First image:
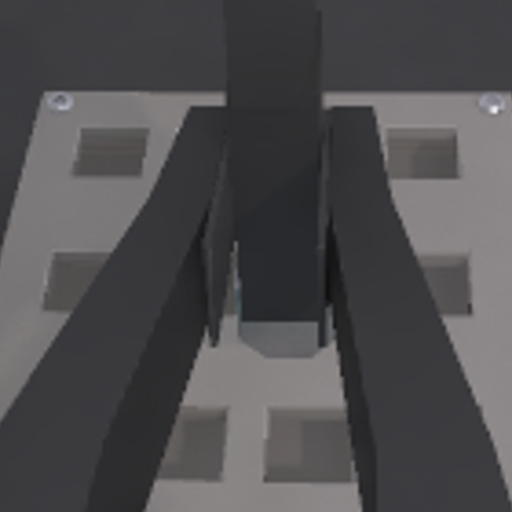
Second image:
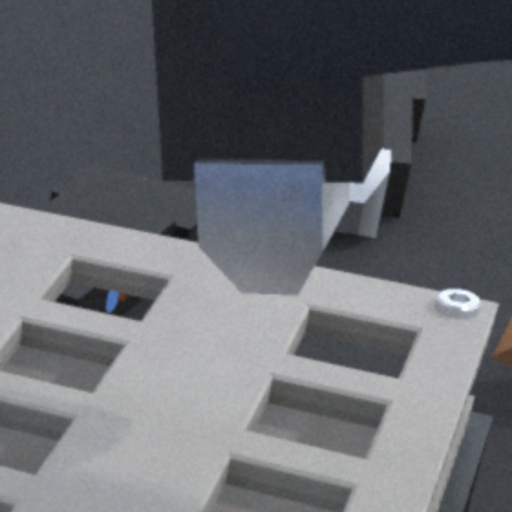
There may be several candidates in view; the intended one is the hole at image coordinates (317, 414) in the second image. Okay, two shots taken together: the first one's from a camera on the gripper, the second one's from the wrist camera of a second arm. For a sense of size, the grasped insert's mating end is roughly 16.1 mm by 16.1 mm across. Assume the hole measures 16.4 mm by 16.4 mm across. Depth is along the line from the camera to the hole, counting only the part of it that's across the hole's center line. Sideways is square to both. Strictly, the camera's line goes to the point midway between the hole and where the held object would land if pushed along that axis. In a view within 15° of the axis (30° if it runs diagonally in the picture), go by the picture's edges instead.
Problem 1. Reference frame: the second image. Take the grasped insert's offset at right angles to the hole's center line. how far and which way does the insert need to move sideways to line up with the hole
8.7 mm right
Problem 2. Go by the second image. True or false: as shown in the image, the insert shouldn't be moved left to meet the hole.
True
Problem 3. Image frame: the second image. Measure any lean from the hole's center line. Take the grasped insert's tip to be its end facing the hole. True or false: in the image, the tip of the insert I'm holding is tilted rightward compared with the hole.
True
